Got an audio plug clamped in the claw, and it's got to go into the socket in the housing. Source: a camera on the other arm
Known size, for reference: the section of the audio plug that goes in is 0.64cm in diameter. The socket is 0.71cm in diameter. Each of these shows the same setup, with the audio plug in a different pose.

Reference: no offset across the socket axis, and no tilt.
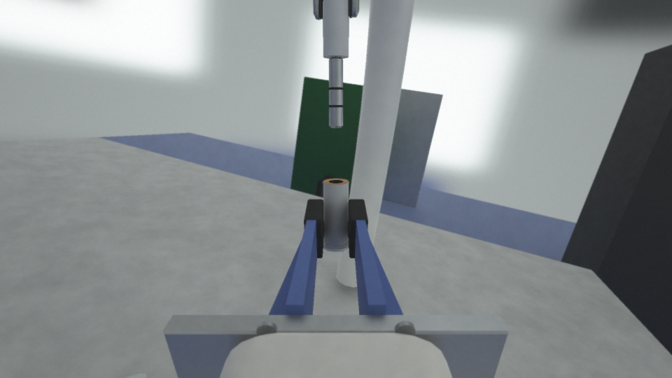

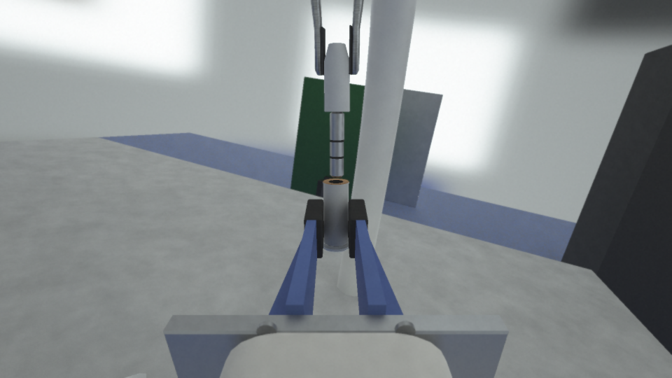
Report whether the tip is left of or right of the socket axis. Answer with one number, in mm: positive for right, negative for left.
+0.4

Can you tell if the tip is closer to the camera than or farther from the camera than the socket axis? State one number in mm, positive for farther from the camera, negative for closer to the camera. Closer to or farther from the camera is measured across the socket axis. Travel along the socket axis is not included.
-1.8

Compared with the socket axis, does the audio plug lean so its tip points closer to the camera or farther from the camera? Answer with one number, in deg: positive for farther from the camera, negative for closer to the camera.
0
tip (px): (336, 176)

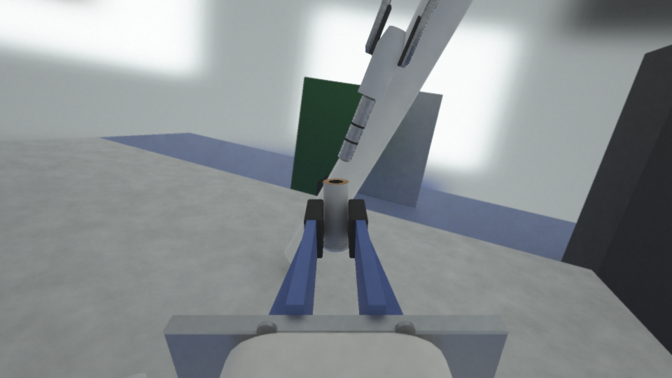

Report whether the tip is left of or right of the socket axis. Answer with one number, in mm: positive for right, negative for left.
+3.6

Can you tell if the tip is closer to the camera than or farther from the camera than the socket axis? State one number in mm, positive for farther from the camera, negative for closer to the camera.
-3.7

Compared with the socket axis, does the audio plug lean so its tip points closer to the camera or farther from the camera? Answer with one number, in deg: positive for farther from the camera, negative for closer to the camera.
+5
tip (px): (343, 159)

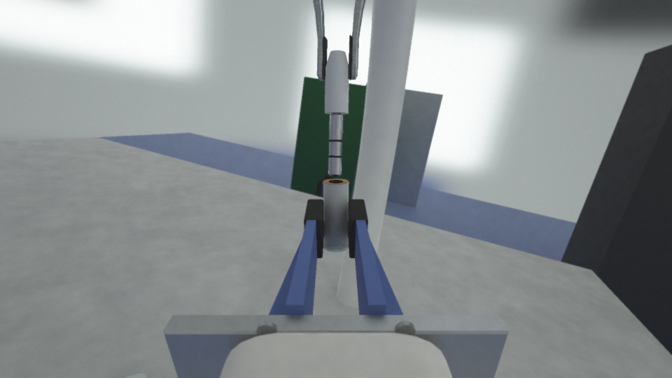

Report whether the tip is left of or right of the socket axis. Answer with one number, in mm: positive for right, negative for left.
-0.6

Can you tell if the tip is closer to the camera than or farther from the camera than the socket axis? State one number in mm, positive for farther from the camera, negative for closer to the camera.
+3.6

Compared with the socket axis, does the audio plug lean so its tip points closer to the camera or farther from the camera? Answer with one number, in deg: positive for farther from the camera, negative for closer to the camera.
-7
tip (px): (334, 175)

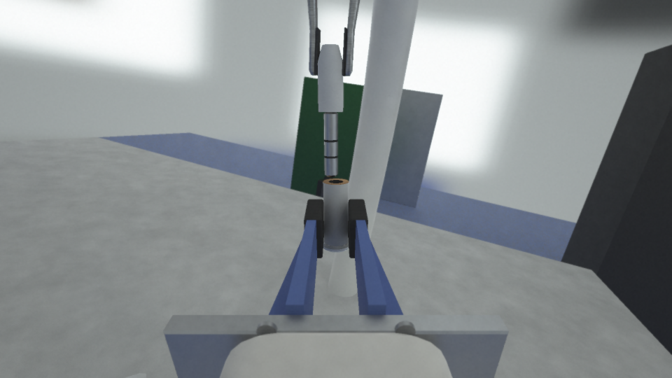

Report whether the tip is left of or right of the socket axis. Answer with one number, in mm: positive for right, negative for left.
-2.3

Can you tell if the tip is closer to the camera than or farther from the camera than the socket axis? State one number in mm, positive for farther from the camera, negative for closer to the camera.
+0.7

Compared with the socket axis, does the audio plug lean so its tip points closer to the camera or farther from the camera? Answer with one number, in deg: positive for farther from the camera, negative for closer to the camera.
+1
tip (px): (331, 175)

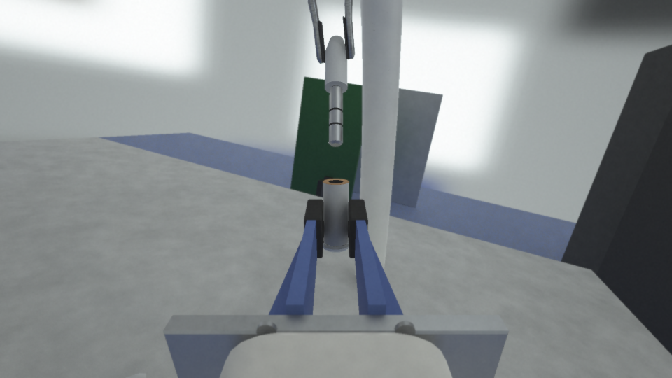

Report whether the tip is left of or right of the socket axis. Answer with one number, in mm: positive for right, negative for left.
-0.2

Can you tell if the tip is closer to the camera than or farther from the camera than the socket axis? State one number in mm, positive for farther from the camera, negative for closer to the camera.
-1.2

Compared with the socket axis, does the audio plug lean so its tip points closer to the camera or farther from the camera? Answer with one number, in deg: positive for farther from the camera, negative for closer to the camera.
-31
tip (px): (335, 144)

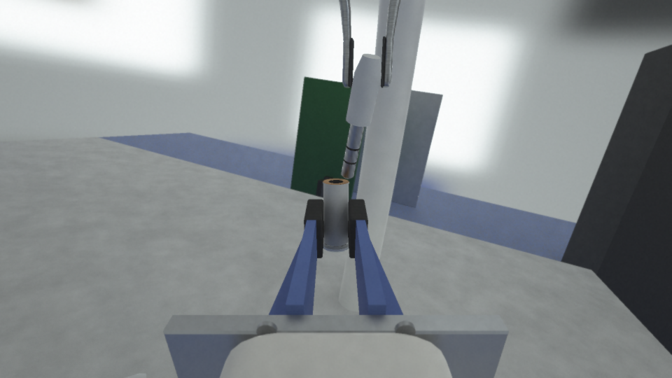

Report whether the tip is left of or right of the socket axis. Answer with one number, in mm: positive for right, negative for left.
+5.4

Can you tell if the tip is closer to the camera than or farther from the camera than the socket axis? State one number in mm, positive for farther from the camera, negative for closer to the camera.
+7.4

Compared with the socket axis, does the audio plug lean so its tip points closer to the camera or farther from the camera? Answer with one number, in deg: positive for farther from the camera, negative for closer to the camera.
+21
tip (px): (347, 176)

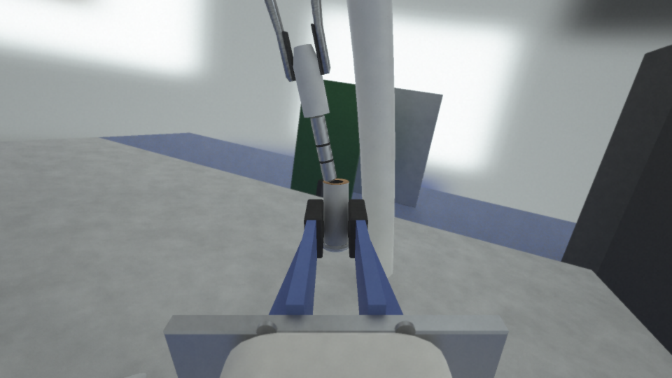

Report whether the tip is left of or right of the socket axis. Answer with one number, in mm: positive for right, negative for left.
-2.6

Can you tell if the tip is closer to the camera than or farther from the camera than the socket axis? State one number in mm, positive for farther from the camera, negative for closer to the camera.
-5.3

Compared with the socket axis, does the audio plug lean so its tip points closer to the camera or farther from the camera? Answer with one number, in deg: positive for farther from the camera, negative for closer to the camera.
+3
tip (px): (330, 180)
